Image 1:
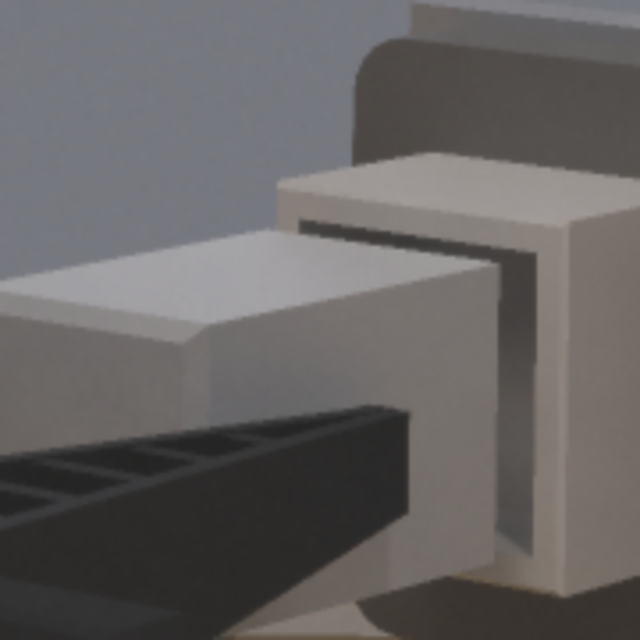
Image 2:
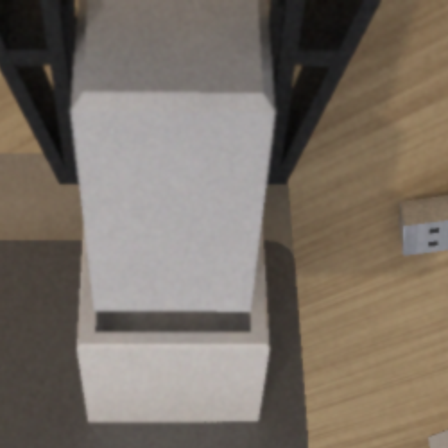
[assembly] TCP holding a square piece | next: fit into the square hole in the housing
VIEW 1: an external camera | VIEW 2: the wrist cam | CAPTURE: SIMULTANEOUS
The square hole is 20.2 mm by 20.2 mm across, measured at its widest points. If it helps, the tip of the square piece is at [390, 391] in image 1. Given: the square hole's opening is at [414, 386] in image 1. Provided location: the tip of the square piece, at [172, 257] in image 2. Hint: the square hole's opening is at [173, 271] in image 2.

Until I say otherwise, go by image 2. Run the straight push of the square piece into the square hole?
Yes. It's lined up and straight, so push it straight in.
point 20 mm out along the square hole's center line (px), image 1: [224, 430]
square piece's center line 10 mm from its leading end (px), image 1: [295, 413]
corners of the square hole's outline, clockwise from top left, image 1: [299, 218], [537, 252], [532, 558], [294, 515]
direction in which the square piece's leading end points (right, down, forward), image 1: [0.60, 0.00, 0.80]
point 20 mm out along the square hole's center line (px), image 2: [173, 150]
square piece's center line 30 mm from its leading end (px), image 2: [172, 49]
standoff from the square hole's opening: 2.8 mm
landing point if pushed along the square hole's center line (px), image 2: [172, 271]
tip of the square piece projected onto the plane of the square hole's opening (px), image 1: [415, 385]
